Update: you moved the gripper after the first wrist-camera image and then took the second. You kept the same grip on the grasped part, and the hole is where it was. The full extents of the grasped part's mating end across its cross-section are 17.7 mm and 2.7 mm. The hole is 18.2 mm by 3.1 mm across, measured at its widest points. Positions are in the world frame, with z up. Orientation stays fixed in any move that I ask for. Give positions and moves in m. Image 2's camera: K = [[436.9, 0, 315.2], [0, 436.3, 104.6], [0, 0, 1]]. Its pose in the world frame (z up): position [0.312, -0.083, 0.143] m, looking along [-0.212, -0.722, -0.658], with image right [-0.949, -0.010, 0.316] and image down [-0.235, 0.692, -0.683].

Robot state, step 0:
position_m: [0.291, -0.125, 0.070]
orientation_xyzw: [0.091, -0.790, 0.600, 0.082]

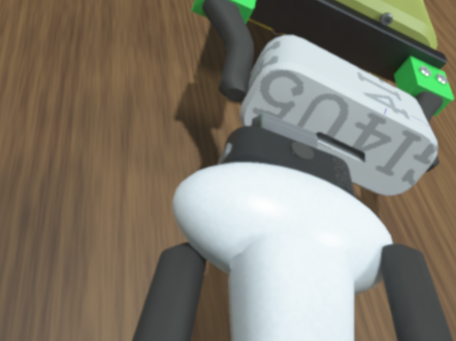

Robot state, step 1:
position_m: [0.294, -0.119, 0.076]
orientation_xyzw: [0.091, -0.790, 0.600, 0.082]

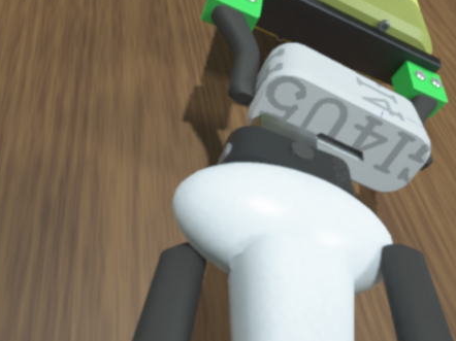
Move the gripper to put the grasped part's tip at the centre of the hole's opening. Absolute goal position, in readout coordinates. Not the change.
[0.274, -0.131, 0.061]
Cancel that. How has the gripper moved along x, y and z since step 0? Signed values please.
[0.003, 0.006, 0.006]
